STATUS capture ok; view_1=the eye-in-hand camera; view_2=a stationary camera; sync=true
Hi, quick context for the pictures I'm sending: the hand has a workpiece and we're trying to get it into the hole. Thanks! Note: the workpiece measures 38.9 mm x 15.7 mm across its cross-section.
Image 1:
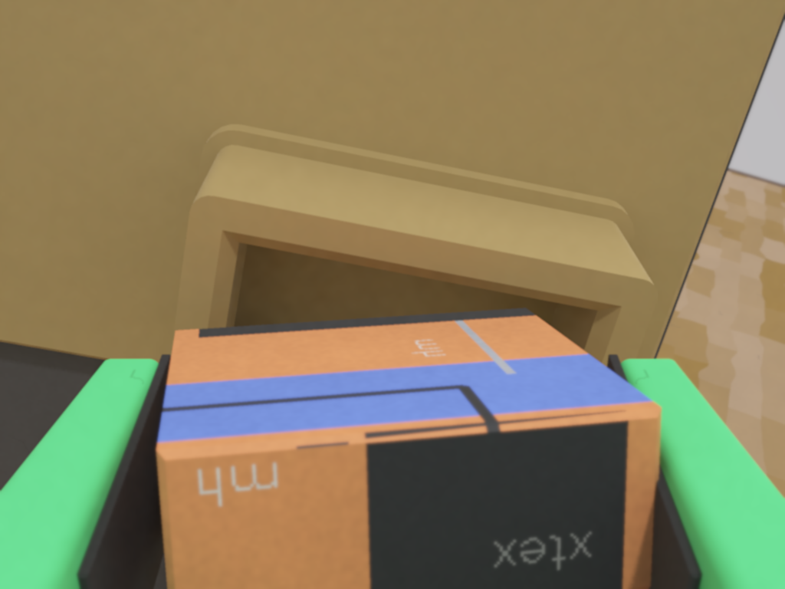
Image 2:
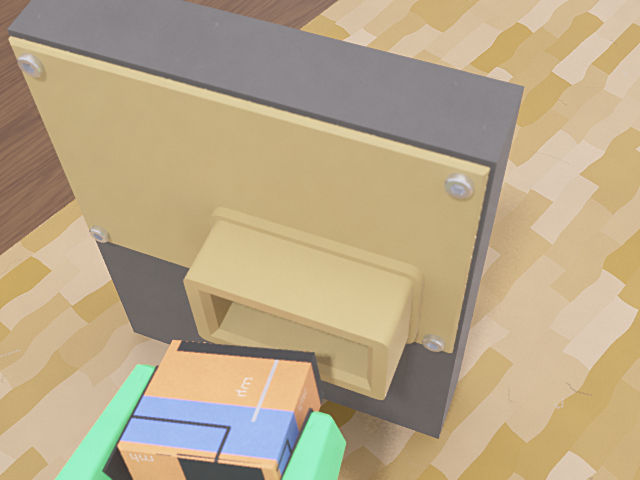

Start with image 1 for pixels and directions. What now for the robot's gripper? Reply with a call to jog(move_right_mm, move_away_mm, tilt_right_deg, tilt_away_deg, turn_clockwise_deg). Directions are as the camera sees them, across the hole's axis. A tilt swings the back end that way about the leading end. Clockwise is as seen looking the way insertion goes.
jog(5.5, 3.0, -9, 13, 12)
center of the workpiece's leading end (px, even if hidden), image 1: [357, 385]
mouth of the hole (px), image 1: [403, 360]
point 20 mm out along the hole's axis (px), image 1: [408, 454]
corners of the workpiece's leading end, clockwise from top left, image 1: [181, 334], [519, 312], [518, 432], [190, 460]
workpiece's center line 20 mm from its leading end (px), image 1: [388, 451]
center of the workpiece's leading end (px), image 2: [248, 365]
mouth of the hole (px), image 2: [286, 341]
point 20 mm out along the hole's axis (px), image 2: [256, 406]
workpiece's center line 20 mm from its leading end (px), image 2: [223, 425]
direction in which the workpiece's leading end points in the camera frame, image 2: [0.25, -0.64, 0.73]
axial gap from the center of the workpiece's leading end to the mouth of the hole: 0.0108 m
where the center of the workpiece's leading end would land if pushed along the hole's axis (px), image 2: [265, 331]
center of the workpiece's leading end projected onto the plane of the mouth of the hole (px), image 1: [358, 339]

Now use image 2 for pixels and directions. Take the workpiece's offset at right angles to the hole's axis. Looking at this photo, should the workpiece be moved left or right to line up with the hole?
It should be moved right.
